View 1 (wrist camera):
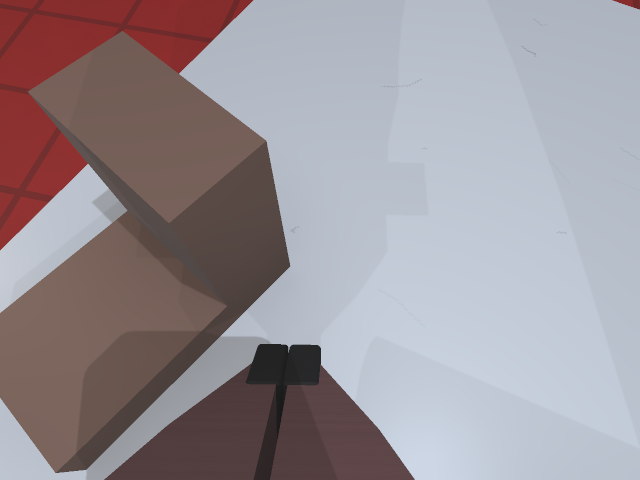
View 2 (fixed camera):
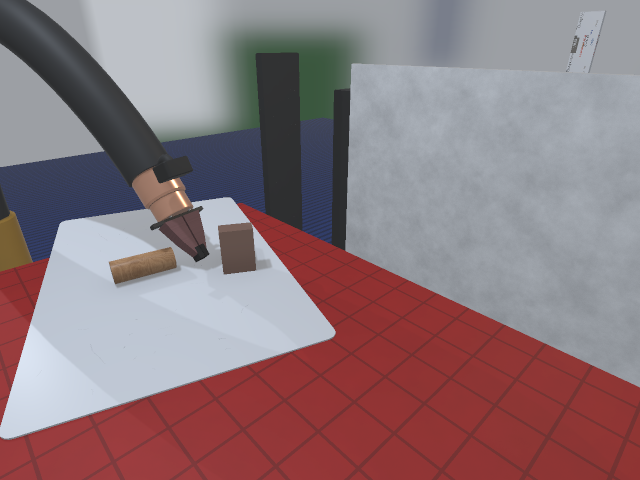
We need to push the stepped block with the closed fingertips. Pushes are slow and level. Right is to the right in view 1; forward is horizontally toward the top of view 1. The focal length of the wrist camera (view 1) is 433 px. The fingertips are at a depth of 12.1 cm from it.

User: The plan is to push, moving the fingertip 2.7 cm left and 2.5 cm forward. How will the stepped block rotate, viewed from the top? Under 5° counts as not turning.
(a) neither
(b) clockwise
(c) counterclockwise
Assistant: a

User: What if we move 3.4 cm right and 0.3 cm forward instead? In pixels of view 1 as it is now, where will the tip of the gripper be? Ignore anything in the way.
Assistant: [409, 364]

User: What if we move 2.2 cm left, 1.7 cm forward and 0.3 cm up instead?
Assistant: [215, 312]

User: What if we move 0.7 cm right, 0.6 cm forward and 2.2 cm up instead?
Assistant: [313, 336]

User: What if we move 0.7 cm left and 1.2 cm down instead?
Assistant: [270, 382]
